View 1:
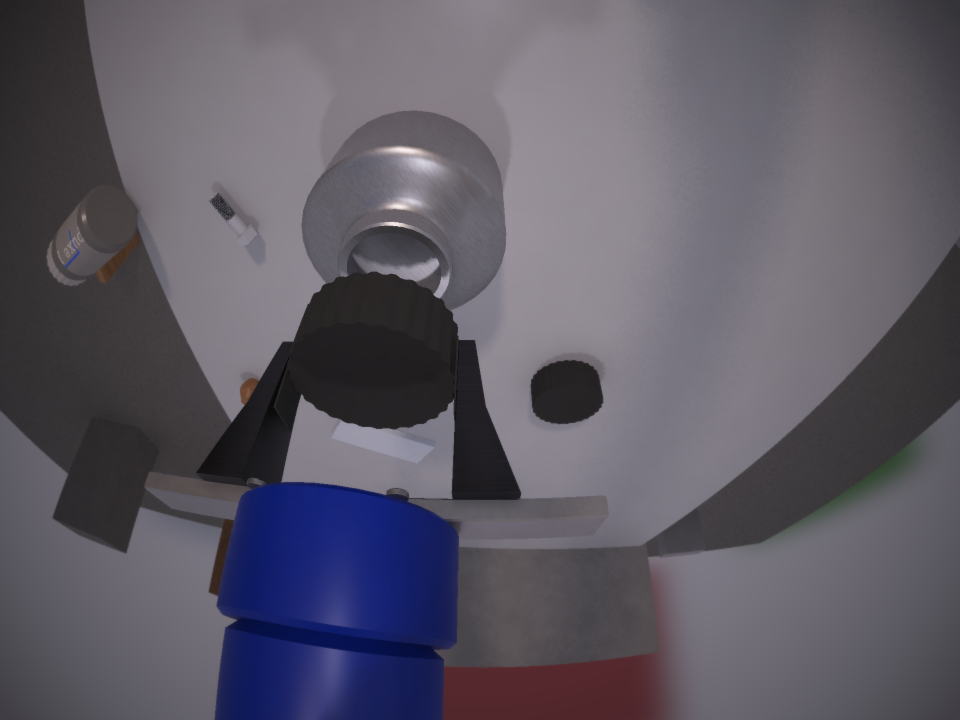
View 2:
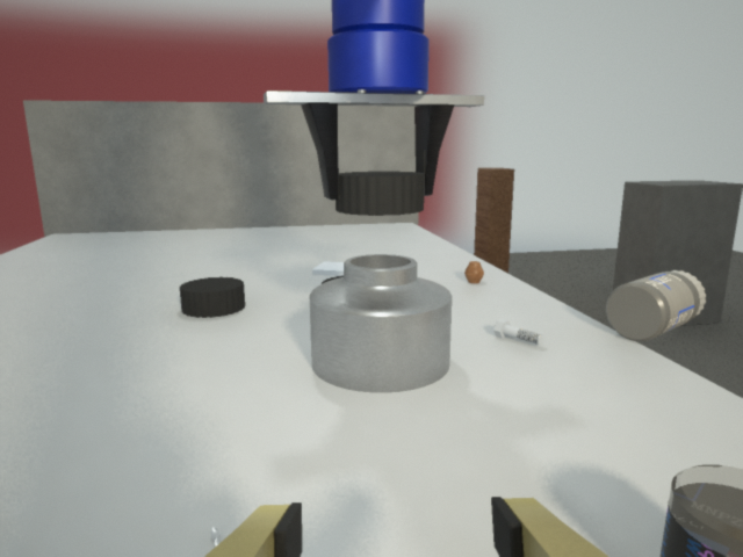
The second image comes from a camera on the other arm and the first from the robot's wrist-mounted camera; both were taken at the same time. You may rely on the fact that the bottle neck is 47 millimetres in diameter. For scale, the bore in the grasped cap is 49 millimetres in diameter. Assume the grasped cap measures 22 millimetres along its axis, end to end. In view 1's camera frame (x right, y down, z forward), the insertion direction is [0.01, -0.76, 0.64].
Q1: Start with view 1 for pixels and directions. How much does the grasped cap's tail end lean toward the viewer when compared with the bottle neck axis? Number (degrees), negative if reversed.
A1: 0
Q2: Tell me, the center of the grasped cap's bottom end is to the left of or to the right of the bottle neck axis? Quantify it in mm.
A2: 0 mm
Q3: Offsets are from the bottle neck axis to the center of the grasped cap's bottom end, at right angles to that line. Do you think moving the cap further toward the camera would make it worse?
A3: No
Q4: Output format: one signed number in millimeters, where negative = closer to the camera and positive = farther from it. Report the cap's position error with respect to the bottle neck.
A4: 1
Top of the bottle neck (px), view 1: [393, 273]
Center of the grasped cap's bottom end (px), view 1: [380, 333]
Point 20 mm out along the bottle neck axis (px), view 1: [385, 307]
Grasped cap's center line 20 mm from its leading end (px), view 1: [371, 379]
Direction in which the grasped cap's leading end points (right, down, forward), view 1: [0.00, -0.76, 0.65]
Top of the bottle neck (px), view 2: [380, 261]
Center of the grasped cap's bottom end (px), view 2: [379, 209]
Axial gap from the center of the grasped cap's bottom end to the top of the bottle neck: 33 mm
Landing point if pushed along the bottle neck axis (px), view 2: [379, 261]
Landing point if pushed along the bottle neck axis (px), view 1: [393, 274]
